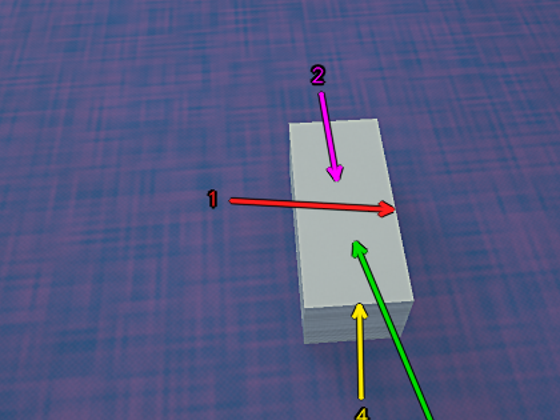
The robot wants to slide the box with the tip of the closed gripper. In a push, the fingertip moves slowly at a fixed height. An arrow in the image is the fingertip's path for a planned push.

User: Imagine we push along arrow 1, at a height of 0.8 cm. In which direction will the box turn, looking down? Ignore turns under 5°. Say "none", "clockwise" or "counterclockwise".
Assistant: clockwise
